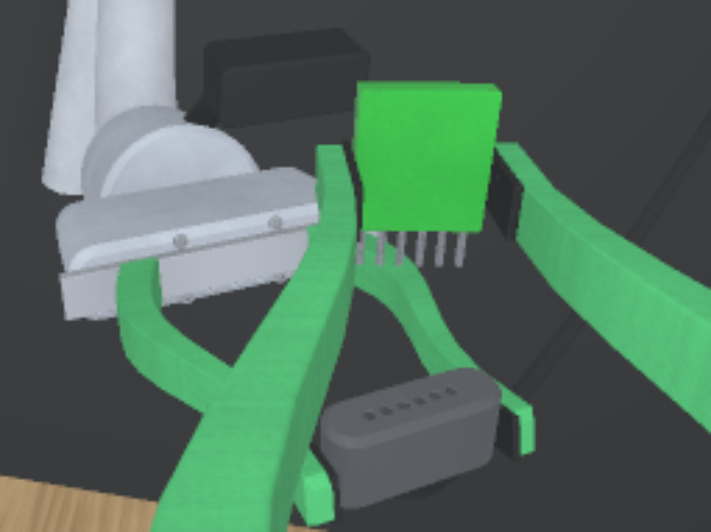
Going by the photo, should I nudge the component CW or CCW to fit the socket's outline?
Nudge it 21° CCW.
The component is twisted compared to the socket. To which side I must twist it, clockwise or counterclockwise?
Counterclockwise
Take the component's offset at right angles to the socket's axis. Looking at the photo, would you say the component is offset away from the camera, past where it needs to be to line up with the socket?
Yes
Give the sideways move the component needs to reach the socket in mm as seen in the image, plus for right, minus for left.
+3 mm
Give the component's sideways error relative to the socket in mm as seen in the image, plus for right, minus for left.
-3 mm
